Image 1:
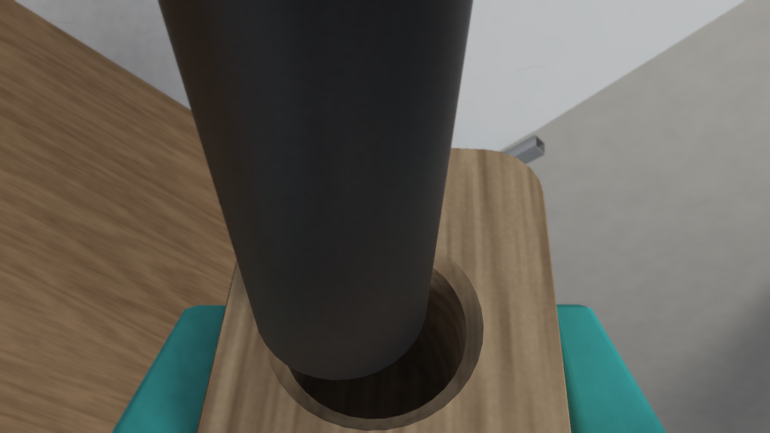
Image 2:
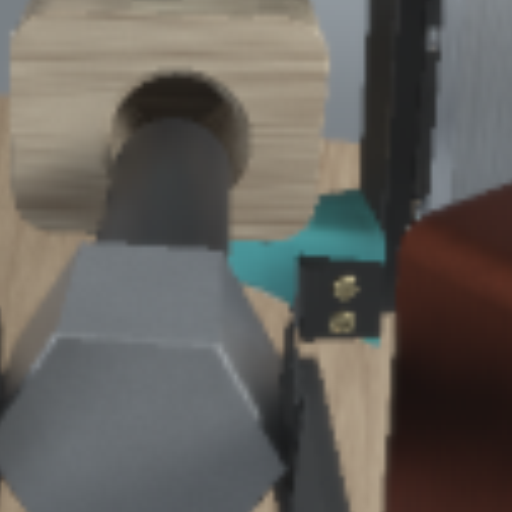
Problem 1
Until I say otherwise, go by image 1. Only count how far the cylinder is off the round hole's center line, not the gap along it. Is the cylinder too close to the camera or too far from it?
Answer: Too far
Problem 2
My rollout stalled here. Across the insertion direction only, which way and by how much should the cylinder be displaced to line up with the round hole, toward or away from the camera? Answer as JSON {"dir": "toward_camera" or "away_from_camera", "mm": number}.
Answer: {"dir": "toward_camera", "mm": 1}
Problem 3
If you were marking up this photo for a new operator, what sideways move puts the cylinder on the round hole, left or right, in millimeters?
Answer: Right, 4 mm
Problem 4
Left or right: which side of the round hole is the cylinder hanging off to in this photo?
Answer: left
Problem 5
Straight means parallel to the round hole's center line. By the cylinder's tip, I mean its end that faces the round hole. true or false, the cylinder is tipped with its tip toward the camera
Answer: true
